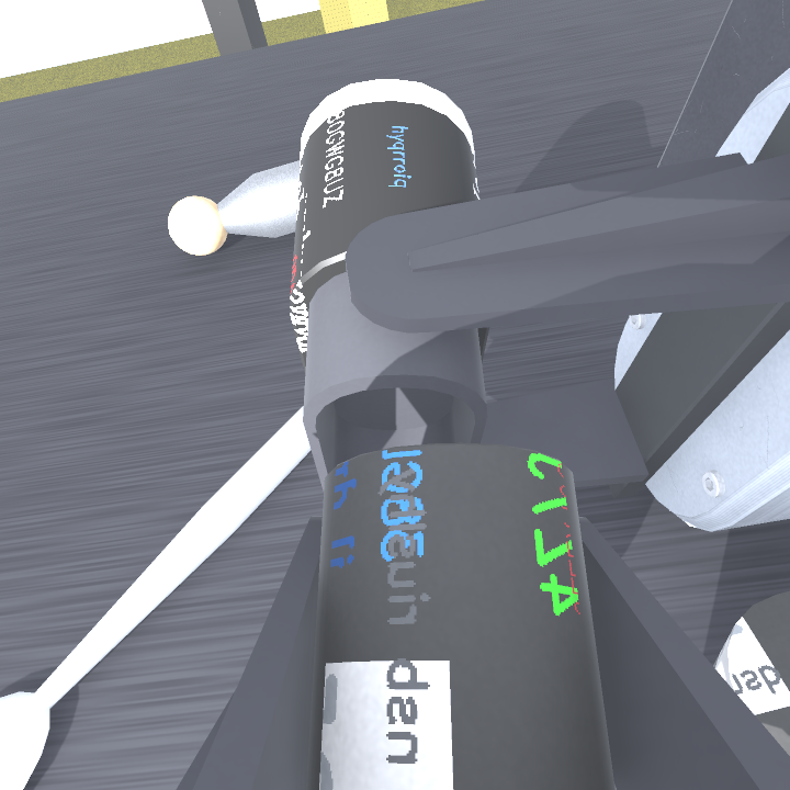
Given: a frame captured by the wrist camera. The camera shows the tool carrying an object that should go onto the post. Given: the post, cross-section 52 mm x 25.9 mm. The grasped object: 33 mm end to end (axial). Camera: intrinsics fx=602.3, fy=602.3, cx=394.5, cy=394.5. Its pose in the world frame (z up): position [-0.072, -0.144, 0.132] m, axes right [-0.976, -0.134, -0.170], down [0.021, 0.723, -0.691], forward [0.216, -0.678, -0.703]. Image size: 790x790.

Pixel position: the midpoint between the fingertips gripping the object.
(443, 551)
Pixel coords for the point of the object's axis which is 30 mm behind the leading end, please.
(454, 749)
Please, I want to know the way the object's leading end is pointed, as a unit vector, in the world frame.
[0.07, -0.95, 0.30]
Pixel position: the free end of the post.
(395, 461)
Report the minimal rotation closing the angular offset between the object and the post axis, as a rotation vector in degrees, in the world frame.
[3, 1, 2]
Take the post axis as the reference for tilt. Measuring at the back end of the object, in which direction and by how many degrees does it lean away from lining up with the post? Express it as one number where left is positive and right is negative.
+2°
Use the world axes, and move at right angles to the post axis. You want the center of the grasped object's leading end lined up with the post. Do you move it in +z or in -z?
-z
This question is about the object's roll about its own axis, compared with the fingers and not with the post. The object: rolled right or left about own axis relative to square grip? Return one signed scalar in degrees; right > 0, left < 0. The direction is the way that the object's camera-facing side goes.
-4
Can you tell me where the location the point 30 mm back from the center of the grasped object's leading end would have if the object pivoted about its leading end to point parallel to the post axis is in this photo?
(463, 750)
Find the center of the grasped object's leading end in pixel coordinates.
(446, 515)
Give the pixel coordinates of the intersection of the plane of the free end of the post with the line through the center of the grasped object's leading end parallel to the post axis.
(442, 451)
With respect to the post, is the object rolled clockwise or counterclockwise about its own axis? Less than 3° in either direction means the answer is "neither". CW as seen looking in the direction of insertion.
counterclockwise
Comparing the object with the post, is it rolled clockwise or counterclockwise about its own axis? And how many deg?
counterclockwise, 4°
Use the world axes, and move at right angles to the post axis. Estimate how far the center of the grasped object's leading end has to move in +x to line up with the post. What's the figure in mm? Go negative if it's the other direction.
7.7
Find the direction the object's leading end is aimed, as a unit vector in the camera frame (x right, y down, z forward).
[0.00, -0.89, 0.45]
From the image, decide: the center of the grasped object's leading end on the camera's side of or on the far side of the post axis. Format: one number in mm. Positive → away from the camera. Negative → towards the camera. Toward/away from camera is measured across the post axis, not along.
-2.7
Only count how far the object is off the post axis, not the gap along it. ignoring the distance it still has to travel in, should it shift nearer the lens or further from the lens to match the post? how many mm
further from the lens, 2.7 mm
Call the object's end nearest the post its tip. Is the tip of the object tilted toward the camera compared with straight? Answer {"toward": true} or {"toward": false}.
{"toward": true}
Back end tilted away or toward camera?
away
